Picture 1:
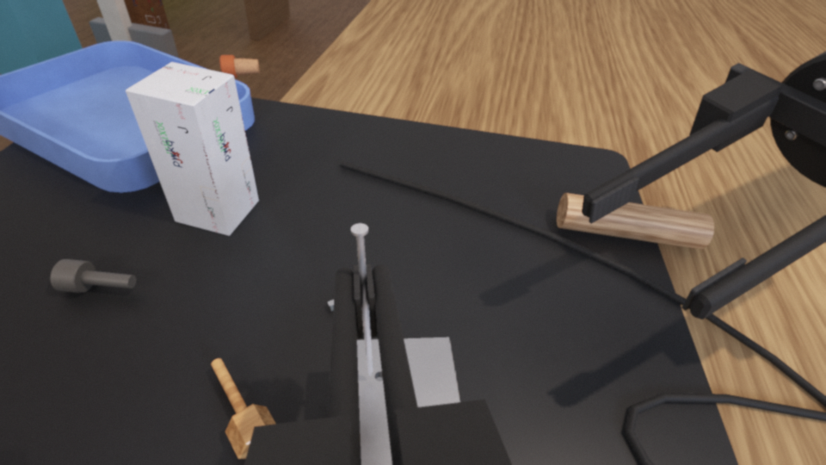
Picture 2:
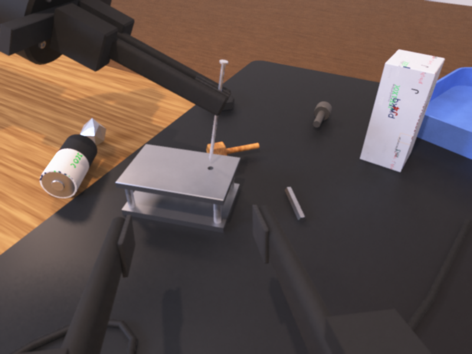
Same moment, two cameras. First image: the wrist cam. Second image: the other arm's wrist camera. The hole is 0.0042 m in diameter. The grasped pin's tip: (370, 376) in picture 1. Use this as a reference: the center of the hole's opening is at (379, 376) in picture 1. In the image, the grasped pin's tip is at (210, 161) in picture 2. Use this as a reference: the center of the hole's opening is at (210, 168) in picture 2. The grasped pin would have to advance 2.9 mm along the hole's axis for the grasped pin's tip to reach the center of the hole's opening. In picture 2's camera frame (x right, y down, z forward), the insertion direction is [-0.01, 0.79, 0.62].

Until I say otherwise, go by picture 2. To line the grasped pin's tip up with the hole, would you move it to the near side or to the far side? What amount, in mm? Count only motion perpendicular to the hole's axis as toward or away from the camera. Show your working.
Picture 2: lower end at (210, 161), hole at (210, 168)
Picture 1: lower end at (370, 376), hole at (379, 376)
Let g be the gap along the axis, d the offset away from picture 2's camera, and s the offset to the right in picture 2
s ≈ 0.0 mm
In picture 2 it looks 4.8 mm out along the axis: 0.81 g + 0.59 d = 4.8
In picture 1 it looks -3.8 mm across the axis (right is positive): -0.92 d - 0.39 s = -3.8
Solving: g = 2.9 mm, d = 4.1 mm
Answer: 4.1 mm to the near side
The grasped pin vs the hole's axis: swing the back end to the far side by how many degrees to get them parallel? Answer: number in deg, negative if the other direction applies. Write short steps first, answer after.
Lower end at (210, 161)
50 mm back along its center line: (219, 95)
If it were straight, that would be at (208, 95)
The difference has a component of 0.6 px to the far side
At about 0.7 px/mm, that's 0.6 / 0.7 = 0.9 mm
Its back end leans asin(0.9 / 50) = 1° that way, so its lower end points to the near side
Answer: -1
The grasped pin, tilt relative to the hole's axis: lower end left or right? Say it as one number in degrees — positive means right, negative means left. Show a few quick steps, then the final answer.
Lower end at (210, 161)
50 mm back along its center line: (219, 95)
If it were straight, that would be at (208, 95)
The difference has a component of 11.2 px right
At about 1.61 px/mm, that's 11.2 / 1.61 = 7.0 mm
Its back end leans asin(7.0 / 50) = 8° that way, so its lower end points left
Answer: -8
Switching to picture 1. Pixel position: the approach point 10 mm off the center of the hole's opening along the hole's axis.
(380, 363)
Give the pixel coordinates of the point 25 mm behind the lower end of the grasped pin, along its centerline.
(367, 333)
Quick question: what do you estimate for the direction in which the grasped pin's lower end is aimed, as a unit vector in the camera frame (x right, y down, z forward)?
[-0.01, 0.80, 0.60]
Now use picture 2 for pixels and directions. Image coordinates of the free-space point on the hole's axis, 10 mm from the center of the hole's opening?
(210, 156)
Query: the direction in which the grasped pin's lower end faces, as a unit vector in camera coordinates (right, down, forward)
[-0.15, 0.79, 0.59]
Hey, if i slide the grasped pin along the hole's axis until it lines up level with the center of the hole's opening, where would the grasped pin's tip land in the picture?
(210, 164)
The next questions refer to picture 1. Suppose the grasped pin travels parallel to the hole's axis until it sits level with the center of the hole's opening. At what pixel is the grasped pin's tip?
(370, 379)
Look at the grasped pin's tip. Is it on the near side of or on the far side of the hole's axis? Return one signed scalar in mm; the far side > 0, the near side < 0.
-1.5
